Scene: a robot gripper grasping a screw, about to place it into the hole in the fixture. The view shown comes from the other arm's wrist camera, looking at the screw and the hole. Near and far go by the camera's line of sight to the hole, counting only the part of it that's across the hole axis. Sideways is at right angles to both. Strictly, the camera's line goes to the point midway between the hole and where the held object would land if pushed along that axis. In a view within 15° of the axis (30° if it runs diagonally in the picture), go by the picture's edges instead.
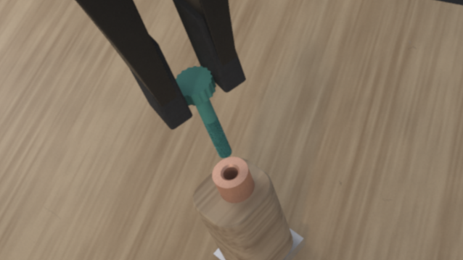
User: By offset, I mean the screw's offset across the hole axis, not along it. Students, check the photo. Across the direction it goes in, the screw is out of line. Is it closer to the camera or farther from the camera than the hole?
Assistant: Farther
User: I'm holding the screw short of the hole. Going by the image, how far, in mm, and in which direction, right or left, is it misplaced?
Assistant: 1.6 mm, right
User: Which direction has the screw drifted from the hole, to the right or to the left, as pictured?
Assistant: It has drifted to the right.
